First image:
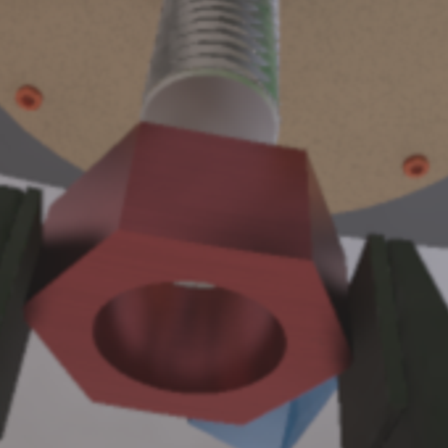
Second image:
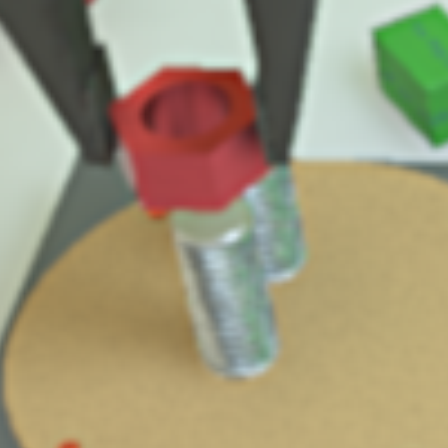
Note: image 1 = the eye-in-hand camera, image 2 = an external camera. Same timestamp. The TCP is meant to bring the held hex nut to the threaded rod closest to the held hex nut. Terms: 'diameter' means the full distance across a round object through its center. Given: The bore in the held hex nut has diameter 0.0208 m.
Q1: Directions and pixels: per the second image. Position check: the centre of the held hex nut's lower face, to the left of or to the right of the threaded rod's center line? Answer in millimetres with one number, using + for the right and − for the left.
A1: -0.6

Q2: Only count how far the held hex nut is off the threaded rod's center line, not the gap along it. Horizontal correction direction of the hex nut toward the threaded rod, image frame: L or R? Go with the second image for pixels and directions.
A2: R

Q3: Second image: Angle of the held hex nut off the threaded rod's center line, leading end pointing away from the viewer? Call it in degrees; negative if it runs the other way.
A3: 0

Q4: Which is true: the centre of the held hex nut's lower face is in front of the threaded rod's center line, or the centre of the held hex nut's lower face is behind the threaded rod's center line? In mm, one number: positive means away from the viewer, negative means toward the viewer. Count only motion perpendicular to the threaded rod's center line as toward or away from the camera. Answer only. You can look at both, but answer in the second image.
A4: -2.5
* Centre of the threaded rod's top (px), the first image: (208, 128)
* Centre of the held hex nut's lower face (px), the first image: (199, 232)
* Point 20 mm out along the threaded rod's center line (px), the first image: (198, 233)
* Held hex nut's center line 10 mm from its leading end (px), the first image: (193, 294)
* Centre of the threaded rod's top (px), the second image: (211, 216)
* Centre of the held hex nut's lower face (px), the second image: (198, 167)
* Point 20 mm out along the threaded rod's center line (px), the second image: (197, 150)
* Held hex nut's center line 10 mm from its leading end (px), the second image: (190, 133)
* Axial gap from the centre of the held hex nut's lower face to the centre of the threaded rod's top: 17.3 mm
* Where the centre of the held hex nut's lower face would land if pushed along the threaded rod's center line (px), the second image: (210, 223)
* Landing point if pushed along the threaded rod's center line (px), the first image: (208, 143)

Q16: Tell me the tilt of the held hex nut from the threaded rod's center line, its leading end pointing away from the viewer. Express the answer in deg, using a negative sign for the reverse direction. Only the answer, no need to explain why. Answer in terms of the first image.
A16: 0
